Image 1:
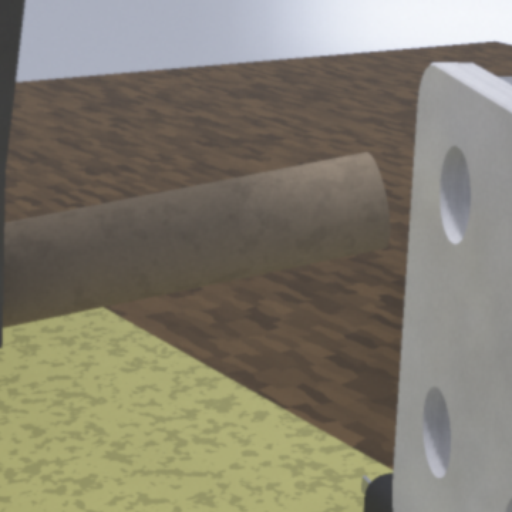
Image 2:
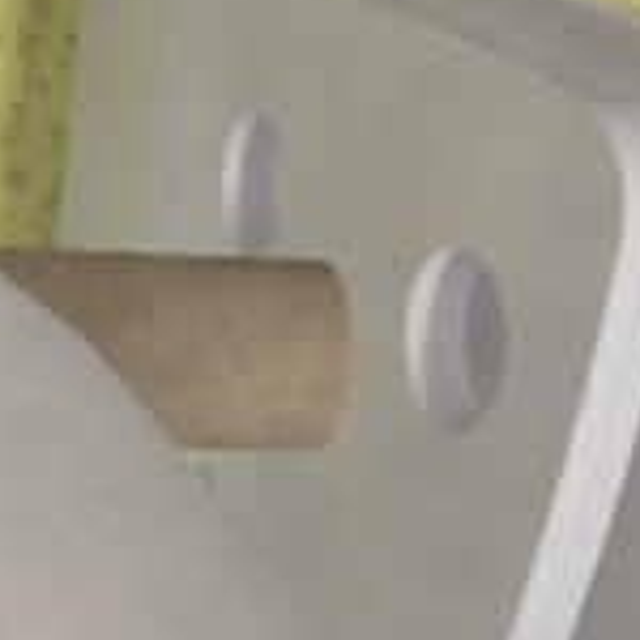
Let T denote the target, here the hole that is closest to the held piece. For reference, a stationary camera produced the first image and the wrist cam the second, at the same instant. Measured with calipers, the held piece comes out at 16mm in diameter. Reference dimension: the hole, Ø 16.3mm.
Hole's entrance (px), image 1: (454, 195)
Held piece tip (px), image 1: (375, 200)
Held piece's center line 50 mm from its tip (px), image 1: (71, 261)
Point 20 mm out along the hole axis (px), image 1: (338, 197)
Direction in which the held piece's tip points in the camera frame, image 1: [0.96, -0.21, 0.19]
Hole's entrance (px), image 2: (454, 340)
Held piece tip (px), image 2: (317, 355)
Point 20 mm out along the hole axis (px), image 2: (261, 346)
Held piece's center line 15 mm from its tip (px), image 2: (151, 350)
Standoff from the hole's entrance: 14.0 mm
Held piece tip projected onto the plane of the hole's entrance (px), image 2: (449, 350)
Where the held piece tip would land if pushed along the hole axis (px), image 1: (456, 199)

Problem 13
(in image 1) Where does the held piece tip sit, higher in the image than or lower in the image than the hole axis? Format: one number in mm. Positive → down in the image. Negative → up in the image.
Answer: 0.7

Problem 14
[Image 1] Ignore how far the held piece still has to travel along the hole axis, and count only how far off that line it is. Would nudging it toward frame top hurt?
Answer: No

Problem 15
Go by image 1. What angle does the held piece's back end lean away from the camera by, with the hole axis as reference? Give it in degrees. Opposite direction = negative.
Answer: 1.6

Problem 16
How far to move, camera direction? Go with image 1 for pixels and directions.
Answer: 1.0 mm away from the camera.

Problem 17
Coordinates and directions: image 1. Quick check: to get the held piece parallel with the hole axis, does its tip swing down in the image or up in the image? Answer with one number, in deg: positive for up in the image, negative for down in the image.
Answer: -10.1

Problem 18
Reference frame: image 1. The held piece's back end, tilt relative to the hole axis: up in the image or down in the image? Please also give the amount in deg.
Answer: Down, 10.1°

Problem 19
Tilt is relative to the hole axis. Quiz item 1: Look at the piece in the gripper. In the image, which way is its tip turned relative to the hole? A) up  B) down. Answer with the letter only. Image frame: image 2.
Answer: B

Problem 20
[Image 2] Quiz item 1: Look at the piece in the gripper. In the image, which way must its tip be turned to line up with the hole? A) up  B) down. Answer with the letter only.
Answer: A
